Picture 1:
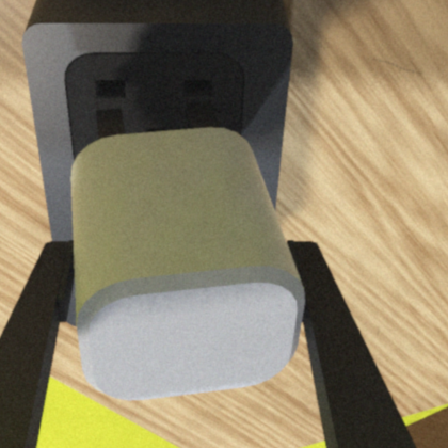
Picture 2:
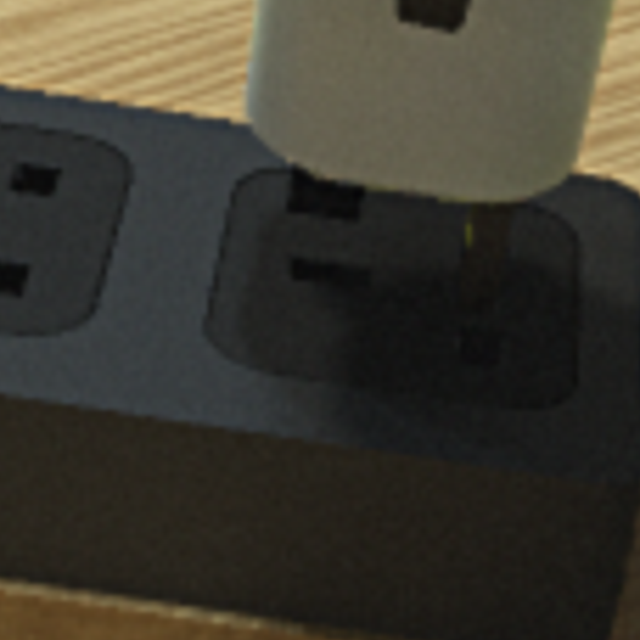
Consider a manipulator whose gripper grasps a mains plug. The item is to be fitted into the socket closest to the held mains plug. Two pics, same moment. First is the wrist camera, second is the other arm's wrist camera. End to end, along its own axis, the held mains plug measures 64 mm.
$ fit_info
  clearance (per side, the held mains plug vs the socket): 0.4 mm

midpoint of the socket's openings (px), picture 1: (155, 120)
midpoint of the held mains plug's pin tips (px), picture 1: (154, 142)
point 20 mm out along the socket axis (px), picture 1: (153, 167)
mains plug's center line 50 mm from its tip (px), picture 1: (183, 287)
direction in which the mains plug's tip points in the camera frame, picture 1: [-0.14, -0.60, 0.79]
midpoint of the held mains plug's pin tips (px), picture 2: (392, 219)
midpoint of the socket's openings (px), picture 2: (399, 282)
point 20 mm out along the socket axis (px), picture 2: (427, 115)
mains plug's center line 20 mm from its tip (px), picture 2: (420, 61)
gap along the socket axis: 7.4 mm
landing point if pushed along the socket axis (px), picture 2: (383, 279)
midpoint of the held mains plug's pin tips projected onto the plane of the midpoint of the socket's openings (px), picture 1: (155, 125)

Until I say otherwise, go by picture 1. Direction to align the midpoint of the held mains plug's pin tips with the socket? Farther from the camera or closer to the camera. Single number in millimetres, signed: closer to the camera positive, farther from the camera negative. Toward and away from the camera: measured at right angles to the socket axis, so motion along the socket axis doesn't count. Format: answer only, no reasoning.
+1.8

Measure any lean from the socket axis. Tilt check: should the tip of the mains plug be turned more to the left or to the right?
right

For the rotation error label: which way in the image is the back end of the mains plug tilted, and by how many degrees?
Right, 8°

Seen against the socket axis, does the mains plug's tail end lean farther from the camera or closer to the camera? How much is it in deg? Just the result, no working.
closer, 1°

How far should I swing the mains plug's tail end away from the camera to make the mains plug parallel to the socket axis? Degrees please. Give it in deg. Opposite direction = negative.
+1
